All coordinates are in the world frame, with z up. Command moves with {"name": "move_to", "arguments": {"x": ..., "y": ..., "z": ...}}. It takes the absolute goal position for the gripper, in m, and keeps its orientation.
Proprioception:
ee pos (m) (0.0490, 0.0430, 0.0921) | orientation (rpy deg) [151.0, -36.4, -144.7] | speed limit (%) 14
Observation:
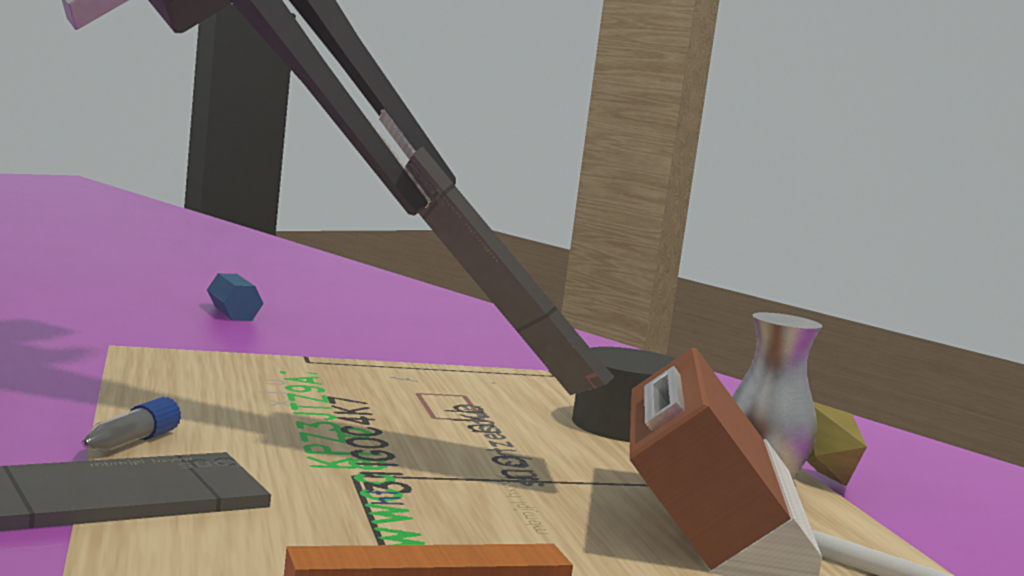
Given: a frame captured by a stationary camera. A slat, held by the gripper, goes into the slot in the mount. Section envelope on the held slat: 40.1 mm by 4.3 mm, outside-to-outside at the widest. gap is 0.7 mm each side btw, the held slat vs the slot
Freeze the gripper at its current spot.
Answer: {"name": "move_to", "arguments": {"x": 0.0490, "y": 0.0430, "z": 0.0921}}

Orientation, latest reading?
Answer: [151.0, -36.4, -144.7]
